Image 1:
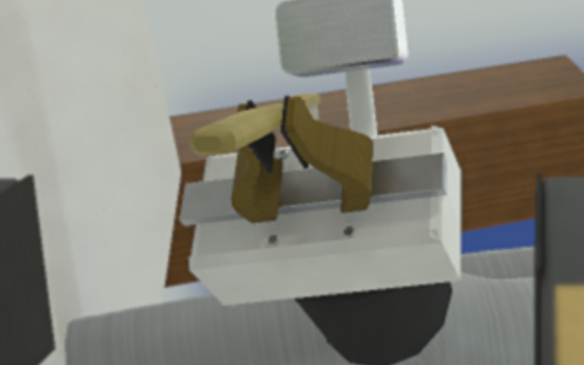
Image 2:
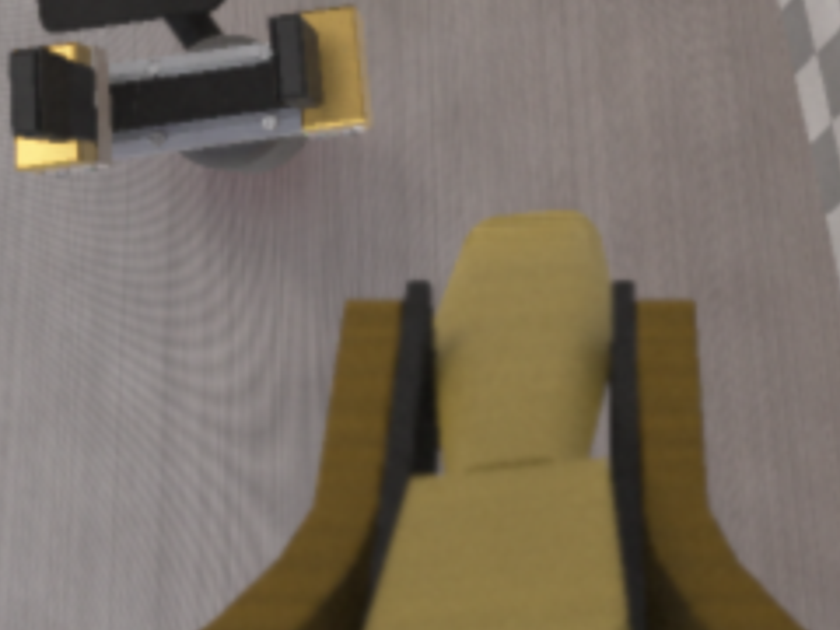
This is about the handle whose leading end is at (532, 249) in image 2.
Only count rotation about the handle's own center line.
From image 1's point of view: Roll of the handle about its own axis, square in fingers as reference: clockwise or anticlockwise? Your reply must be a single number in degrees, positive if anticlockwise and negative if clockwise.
-5
